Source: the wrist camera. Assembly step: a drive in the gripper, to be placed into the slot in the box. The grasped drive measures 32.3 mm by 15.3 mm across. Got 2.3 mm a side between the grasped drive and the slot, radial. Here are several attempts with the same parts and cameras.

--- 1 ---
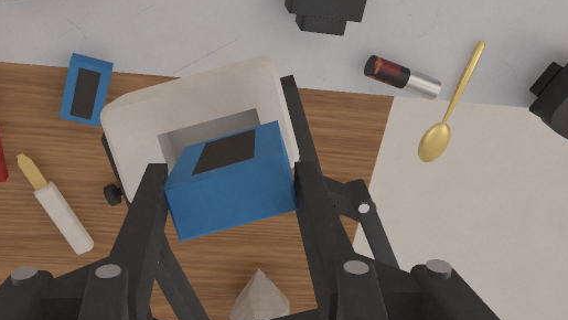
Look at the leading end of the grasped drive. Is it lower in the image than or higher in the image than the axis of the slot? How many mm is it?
Higher, 0.6 mm
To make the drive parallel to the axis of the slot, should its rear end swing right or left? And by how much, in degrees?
0°
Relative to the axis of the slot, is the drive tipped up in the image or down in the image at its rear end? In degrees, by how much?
Up, 1°
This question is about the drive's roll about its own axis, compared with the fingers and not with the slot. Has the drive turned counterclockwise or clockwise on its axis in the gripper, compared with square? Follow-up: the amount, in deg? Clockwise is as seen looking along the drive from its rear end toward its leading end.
Counterclockwise, 16°
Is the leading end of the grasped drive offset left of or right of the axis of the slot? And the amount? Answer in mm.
Right, 9.0 mm
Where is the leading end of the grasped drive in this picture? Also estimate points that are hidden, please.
[237, 154]
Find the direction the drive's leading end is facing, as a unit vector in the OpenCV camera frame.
[0.03, -0.26, 0.97]

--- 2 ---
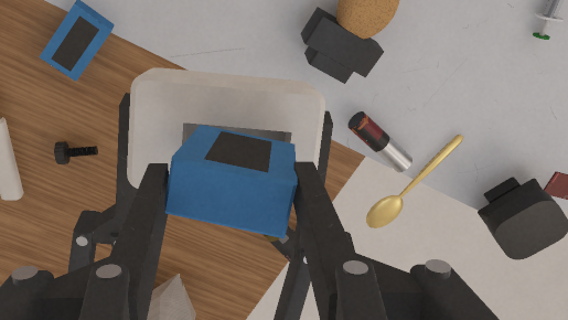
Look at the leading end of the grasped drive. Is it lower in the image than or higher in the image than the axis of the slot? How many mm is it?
Higher, 0.7 mm
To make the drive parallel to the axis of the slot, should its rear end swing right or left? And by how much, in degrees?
Right, 5°
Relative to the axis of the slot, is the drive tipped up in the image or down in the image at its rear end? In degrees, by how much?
Up, 1°
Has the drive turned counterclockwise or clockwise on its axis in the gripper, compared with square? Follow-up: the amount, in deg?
Clockwise, 12°
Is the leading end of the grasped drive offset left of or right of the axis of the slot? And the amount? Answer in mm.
Right, 2.8 mm
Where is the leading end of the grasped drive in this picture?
[243, 155]
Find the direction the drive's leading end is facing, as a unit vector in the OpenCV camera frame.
[0.08, -0.25, 0.97]

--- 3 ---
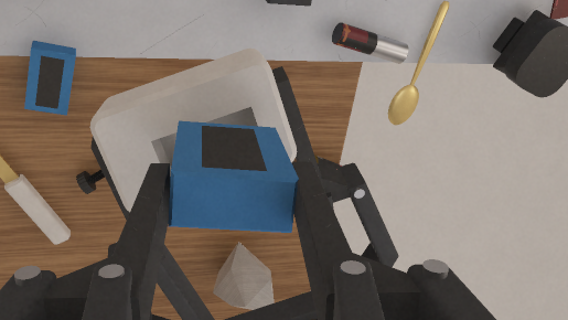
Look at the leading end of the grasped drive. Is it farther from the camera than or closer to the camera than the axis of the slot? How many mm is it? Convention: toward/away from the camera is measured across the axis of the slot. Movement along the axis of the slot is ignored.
Closer, 3.6 mm
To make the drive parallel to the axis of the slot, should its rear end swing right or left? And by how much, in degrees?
0°
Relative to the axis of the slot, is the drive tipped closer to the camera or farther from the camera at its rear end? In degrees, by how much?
0°
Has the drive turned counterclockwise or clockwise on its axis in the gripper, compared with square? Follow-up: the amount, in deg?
Clockwise, 5°
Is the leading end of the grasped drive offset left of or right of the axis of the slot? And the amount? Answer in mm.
Right, 5.3 mm
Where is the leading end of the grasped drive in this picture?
[225, 145]
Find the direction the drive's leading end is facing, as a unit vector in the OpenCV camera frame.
[-0.06, -0.33, 0.94]

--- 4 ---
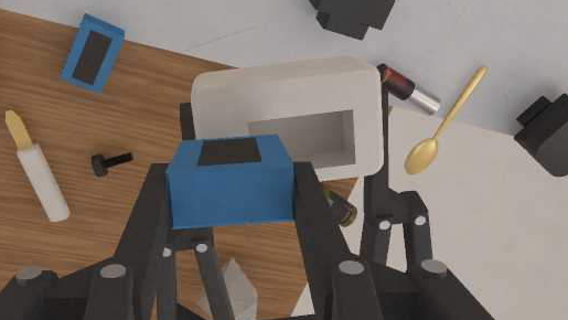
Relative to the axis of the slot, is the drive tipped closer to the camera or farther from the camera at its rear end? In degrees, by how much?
Closer, 5°
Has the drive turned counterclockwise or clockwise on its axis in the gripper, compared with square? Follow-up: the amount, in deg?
Counterclockwise, 3°
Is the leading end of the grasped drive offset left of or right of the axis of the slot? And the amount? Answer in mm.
Left, 25.1 mm
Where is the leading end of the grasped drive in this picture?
[231, 159]
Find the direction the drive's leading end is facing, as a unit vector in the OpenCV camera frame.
[-0.02, -0.21, 0.98]

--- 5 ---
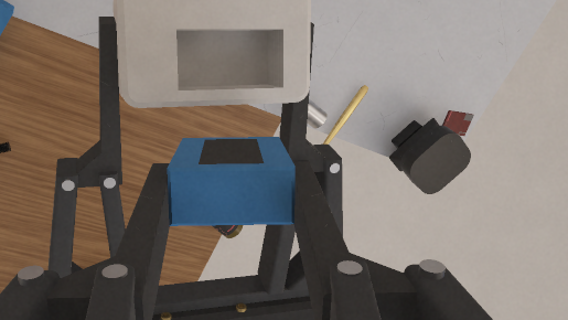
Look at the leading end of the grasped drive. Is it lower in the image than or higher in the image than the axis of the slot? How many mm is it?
Lower, 33.1 mm
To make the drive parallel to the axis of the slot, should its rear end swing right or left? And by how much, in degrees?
Right, 14°
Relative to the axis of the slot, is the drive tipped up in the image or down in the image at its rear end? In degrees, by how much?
0°
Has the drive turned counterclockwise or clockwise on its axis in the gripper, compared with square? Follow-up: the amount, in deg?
0°
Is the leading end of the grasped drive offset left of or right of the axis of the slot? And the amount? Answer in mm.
Left, 1.8 mm
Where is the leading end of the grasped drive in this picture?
[231, 159]
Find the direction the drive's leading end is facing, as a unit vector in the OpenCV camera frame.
[-0.02, -0.21, 0.98]

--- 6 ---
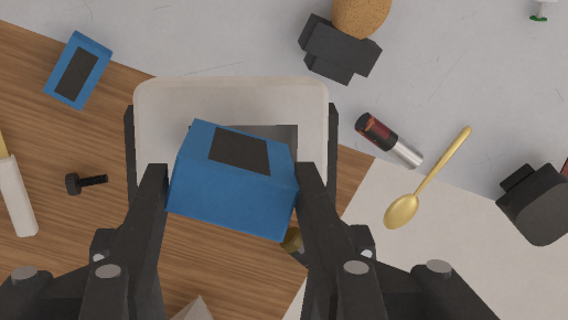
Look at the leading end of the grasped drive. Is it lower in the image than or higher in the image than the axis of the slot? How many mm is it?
Higher, 1.0 mm
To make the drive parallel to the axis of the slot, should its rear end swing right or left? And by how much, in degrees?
Right, 2°
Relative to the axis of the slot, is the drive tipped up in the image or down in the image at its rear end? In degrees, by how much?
Down, 4°
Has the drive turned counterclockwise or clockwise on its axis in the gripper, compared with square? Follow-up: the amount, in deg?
Clockwise, 17°
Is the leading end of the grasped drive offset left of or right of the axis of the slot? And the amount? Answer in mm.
Left, 2.8 mm
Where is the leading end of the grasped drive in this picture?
[235, 151]
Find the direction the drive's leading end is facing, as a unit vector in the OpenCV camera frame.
[0.01, -0.28, 0.96]

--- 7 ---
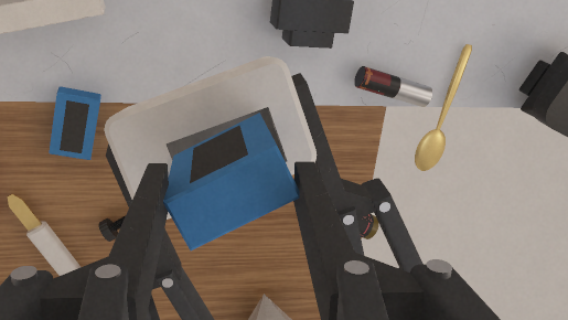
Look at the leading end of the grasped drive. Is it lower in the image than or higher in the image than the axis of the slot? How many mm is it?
0.0 mm
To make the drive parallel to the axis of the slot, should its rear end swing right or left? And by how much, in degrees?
Left, 2°
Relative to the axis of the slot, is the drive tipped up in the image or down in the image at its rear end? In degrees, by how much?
Down, 3°
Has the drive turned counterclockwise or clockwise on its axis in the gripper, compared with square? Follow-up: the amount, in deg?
Counterclockwise, 26°
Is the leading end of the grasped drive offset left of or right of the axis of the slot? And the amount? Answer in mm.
Left, 0.1 mm
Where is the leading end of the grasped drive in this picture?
[226, 153]
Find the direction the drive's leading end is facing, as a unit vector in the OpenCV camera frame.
[-0.05, -0.26, 0.96]

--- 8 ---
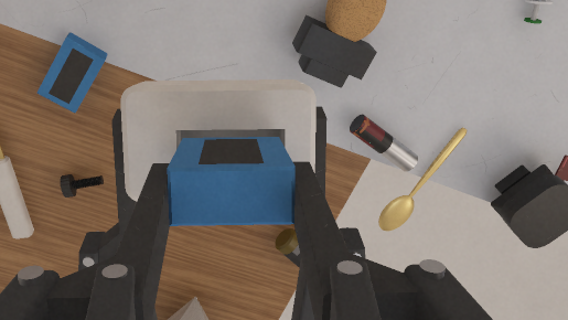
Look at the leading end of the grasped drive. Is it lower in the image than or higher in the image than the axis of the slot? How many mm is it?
0.0 mm
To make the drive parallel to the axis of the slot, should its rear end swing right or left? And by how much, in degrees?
0°
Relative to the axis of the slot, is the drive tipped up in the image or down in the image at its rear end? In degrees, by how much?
0°
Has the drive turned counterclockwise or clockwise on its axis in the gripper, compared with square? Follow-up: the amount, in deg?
0°
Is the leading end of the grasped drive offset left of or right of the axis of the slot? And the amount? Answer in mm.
0.0 mm
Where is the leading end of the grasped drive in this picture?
[231, 159]
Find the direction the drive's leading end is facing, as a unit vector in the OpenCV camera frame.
[-0.02, -0.21, 0.98]
